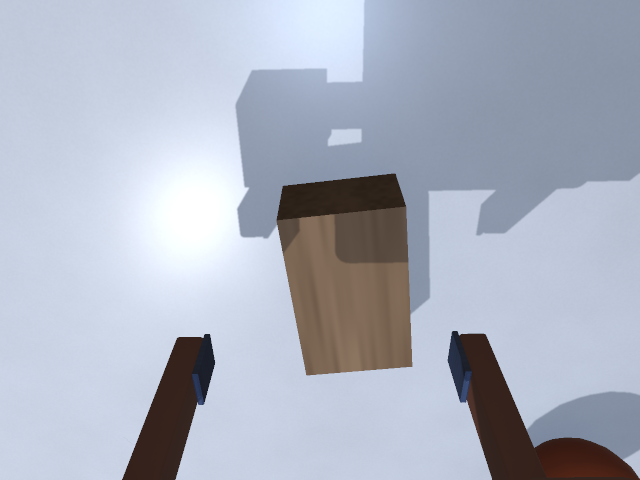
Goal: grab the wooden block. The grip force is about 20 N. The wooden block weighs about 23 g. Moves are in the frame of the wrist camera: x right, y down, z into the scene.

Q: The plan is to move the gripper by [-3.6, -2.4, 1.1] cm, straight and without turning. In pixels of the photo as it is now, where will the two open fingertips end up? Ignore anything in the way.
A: [94, 252] and [310, 249]

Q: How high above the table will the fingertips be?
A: 1.3 cm

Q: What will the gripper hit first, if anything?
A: The wooden block

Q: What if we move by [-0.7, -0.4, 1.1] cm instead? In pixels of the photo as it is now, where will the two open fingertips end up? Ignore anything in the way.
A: [197, 324] and [414, 322]

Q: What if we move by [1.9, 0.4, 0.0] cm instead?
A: [286, 364] and [523, 362]

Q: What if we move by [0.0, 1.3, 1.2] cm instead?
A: [222, 383] and [438, 381]

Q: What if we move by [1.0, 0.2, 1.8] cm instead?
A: [260, 340] and [467, 338]

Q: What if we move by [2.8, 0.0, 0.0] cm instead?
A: [319, 348] and [556, 345]

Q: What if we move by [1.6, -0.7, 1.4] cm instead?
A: [278, 314] and [492, 312]
